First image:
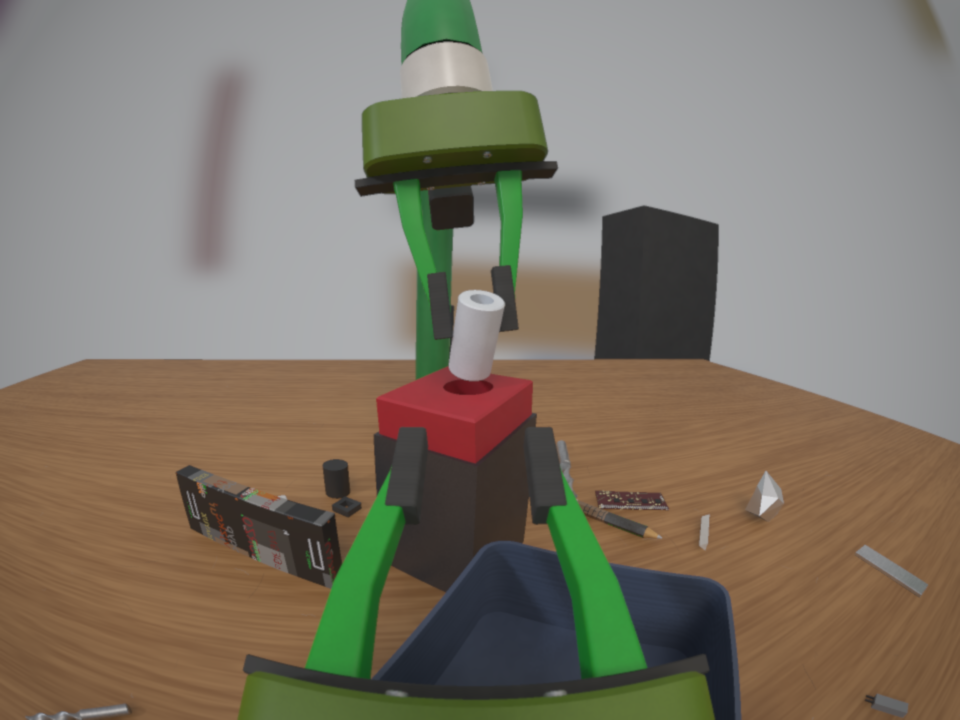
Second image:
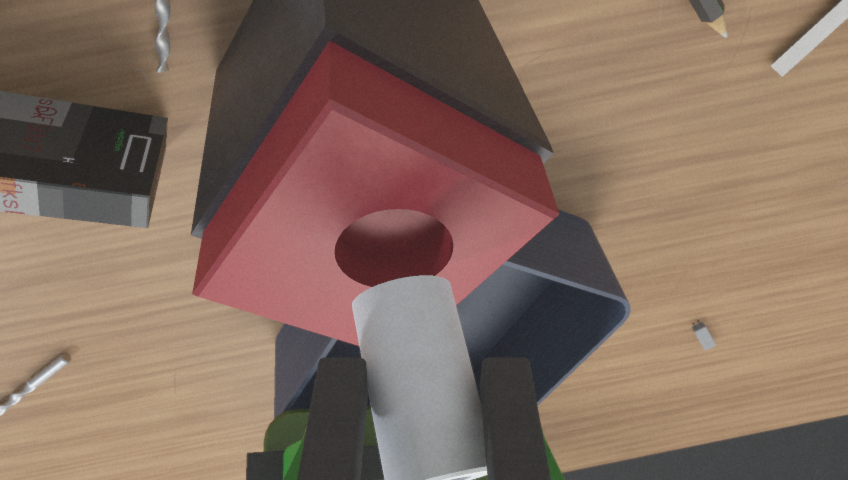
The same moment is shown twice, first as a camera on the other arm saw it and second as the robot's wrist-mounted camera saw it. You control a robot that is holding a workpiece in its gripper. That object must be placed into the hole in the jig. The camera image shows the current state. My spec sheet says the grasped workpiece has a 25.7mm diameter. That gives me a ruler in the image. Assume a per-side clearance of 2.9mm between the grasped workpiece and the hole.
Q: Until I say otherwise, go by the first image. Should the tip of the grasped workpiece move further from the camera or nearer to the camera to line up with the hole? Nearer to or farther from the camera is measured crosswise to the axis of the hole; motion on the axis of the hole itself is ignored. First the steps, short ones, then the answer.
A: The first image: tip at [469, 368], hole at [468, 386]
The second image: tip at [401, 296], hole at [394, 251]
Let g be the gap along the axis, d the offset away from the first image's camera, and s the offset to the right in the first image
s ≈ 1.1 mm
In the first image it looks 11.2 mm out along the axis: 0.95 g + 0.33 d = 11.2
In the second image it looks 11.5 mm out along the axis: 0.75 g - 0.66 d + 0.07 s = 11.5
Solving: g = 12.8 mm, d = -2.8 mm
Answer: Further

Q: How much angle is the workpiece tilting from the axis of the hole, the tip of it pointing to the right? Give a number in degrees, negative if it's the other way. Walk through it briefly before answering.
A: Tip at [469, 368]
30 mm back along its center line: [477, 324]
If it were straight, that would be at [469, 319]
The difference has a component of 7.8 px to the right
At about 1.73 px/mm, that's 7.8 / 1.73 = 4.5 mm
Its tail end leans asin(4.5 / 30) = 9° that way, so its tip points to the left
Answer: -9

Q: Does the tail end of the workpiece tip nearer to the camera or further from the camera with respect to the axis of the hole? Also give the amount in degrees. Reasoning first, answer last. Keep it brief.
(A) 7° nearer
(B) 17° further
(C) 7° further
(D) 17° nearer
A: If it were straight, the workpiece would be seen about 74° from end-on
It's seen about 57° from end-on
Its tail end leans 74 - 57 = 17° nearer to the camera, so its tip points further from the camera
Answer: D

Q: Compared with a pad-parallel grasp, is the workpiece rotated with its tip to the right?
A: No
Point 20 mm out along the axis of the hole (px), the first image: [467, 355]
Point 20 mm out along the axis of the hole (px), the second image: [399, 312]
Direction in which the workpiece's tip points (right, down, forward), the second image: [-0.22, -0.89, 0.40]
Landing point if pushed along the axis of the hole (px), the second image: [398, 258]
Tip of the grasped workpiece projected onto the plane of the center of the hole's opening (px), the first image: [470, 387]
